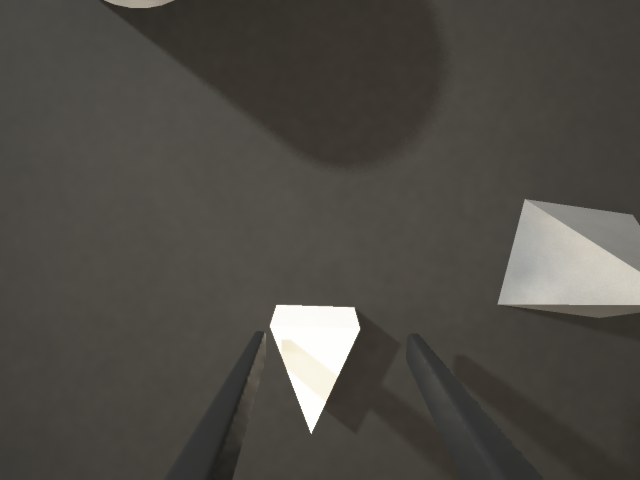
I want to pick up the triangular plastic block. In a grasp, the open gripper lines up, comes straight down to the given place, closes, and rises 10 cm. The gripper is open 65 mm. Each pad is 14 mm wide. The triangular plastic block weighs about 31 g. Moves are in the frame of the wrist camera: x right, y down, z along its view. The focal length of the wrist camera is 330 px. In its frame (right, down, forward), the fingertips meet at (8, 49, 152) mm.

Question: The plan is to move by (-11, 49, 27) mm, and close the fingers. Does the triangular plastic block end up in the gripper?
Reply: Yes.
